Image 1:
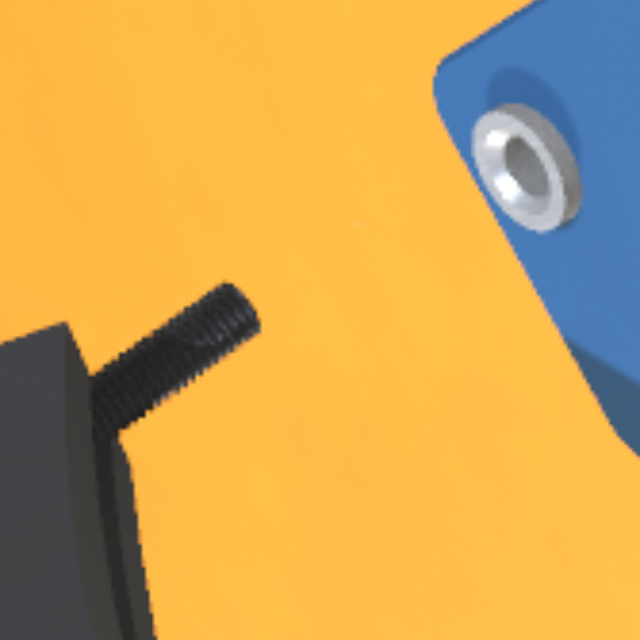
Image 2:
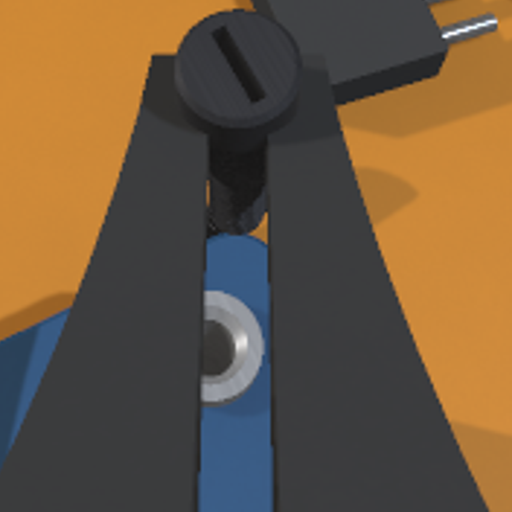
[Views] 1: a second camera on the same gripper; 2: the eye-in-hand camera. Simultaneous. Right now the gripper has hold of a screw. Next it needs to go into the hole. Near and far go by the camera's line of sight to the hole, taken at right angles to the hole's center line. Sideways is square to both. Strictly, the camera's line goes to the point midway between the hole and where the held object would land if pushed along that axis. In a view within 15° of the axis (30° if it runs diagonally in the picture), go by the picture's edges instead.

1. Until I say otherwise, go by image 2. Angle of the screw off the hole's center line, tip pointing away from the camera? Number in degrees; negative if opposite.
+4.0
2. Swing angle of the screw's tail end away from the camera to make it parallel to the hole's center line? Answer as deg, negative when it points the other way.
+4.0
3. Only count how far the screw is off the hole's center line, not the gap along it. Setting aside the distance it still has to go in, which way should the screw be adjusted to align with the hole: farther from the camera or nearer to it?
Nearer
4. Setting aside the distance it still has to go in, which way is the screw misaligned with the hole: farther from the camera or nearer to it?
Farther
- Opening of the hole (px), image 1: (517, 171)
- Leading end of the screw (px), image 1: (241, 307)
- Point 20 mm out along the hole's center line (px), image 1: (358, 255)
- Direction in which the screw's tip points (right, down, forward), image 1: [0.80, -0.46, 0.38]
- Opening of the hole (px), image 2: (209, 344)
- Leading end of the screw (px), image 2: (237, 208)
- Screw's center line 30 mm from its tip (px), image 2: (238, 80)
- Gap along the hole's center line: 32.0 mm
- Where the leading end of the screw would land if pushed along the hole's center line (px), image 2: (204, 321)
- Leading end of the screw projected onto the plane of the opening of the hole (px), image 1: (500, 171)
